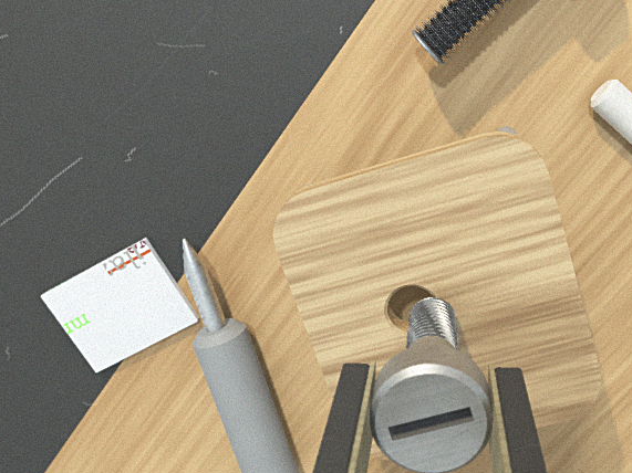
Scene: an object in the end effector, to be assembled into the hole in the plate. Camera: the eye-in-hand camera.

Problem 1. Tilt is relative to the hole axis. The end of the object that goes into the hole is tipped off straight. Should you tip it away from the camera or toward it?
toward

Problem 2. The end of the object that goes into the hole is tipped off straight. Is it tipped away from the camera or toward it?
away

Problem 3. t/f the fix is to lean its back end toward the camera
false

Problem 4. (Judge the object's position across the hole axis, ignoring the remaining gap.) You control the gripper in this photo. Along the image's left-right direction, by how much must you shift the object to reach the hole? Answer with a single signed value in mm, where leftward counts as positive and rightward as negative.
+4.3 mm
